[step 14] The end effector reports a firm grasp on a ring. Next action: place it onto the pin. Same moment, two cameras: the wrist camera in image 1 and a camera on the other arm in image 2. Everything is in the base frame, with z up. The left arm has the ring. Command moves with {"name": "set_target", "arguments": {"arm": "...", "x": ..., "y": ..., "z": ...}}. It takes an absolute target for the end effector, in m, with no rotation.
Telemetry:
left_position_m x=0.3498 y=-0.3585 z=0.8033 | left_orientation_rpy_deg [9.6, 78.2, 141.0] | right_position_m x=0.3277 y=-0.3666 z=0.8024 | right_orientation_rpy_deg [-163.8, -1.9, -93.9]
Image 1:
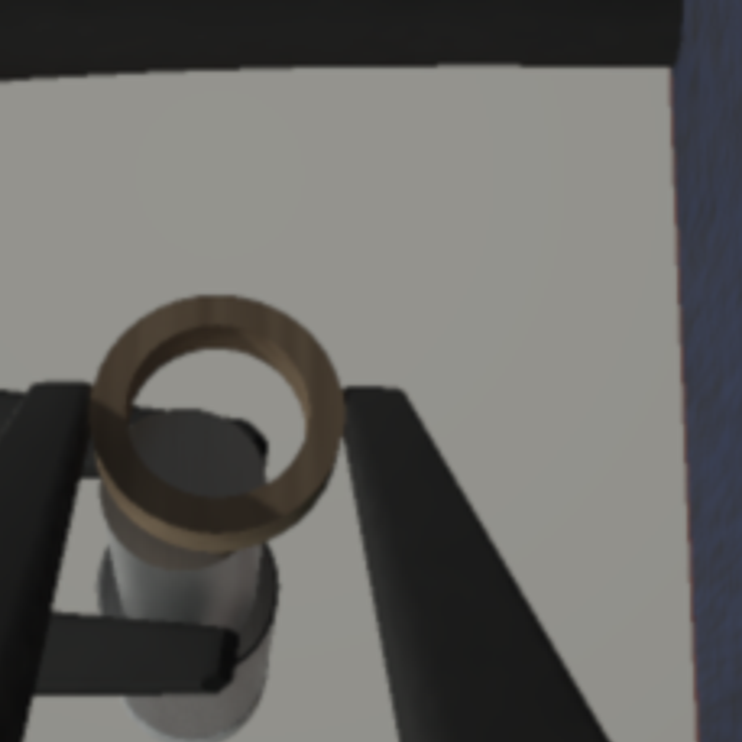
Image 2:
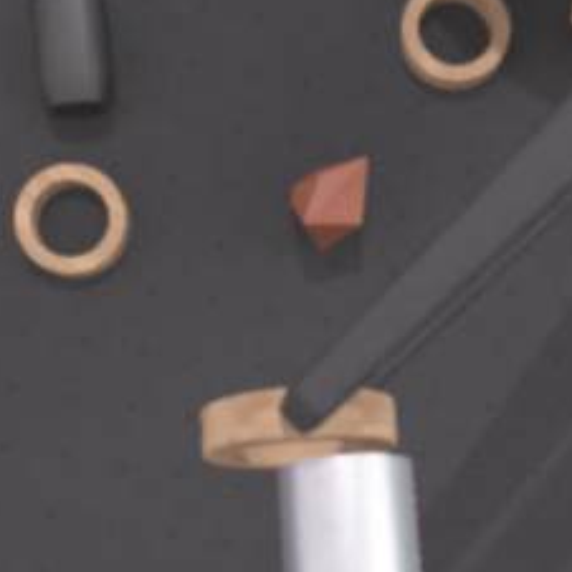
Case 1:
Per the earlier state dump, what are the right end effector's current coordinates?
x=0.3277 y=-0.3666 z=0.8024
